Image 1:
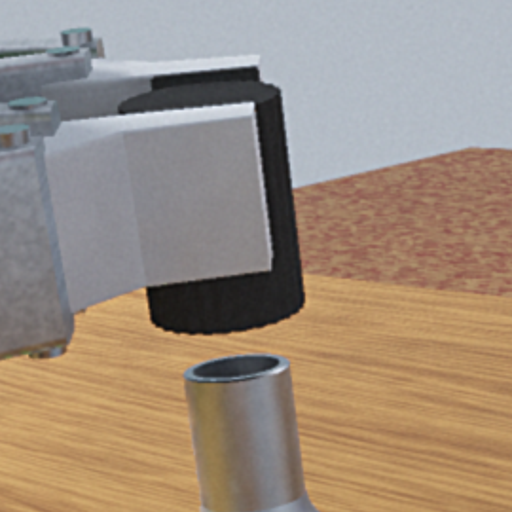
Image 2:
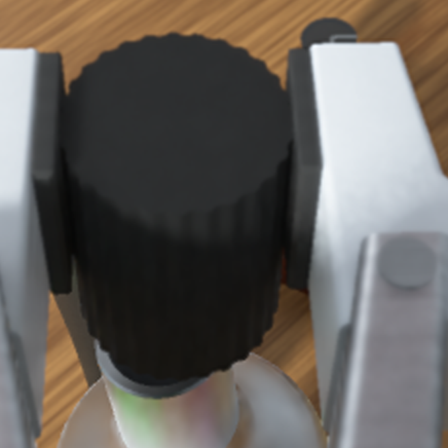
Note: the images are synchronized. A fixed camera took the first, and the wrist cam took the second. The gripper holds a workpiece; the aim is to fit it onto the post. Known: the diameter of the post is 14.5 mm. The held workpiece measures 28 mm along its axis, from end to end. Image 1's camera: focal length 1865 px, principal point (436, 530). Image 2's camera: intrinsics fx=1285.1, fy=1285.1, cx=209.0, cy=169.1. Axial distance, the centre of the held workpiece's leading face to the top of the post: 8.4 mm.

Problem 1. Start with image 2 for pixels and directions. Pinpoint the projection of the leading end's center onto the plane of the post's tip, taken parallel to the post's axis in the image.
(187, 333)
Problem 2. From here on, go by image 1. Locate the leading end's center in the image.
(228, 309)
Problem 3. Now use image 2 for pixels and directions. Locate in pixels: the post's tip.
(160, 337)
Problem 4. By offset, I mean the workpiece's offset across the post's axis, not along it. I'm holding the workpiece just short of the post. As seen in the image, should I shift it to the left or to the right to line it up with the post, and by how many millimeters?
To the left, 3 mm
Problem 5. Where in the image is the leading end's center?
(179, 292)
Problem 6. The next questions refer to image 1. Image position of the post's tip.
(236, 366)
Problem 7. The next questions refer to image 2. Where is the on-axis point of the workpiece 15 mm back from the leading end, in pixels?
(177, 206)
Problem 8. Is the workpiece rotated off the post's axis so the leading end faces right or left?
Left
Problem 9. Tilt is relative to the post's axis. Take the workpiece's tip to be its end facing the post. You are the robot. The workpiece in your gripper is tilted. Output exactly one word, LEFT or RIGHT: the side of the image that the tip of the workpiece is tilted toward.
LEFT
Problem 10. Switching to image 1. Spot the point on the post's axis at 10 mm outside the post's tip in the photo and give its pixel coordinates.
(226, 293)
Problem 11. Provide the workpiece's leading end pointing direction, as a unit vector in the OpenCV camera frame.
[0.08, 0.91, 0.41]
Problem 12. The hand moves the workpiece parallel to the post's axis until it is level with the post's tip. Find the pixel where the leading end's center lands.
(236, 372)
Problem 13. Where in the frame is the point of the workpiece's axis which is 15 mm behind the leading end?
(213, 198)
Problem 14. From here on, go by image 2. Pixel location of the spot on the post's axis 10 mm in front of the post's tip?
(149, 288)
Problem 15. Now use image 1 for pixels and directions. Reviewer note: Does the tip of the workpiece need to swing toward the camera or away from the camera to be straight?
The tip needs to swing 5.5° toward the camera.
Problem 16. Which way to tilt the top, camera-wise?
Away from the camera.
